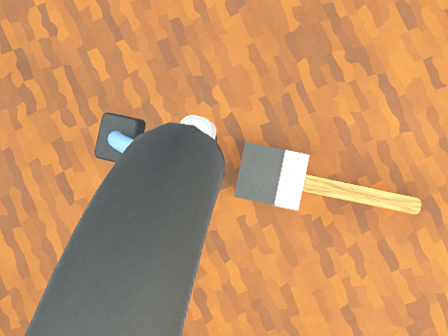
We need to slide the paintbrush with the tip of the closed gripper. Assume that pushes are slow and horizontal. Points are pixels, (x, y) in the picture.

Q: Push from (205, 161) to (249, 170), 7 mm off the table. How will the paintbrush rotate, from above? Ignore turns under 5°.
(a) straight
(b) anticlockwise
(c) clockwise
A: a

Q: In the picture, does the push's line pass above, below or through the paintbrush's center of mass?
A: Through it
